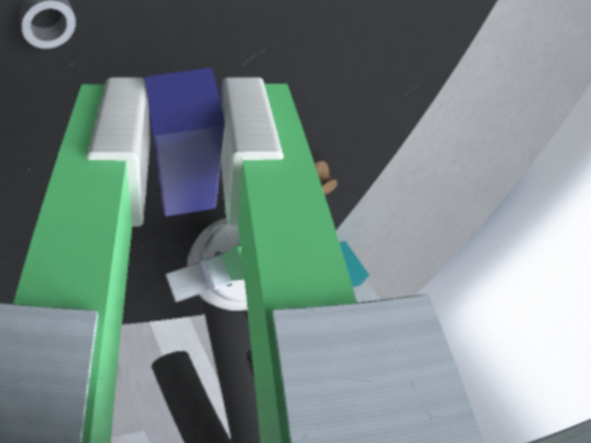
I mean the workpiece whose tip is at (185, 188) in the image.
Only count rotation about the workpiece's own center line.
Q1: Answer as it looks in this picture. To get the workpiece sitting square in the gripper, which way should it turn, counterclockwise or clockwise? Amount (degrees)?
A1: clockwise, 9.2°
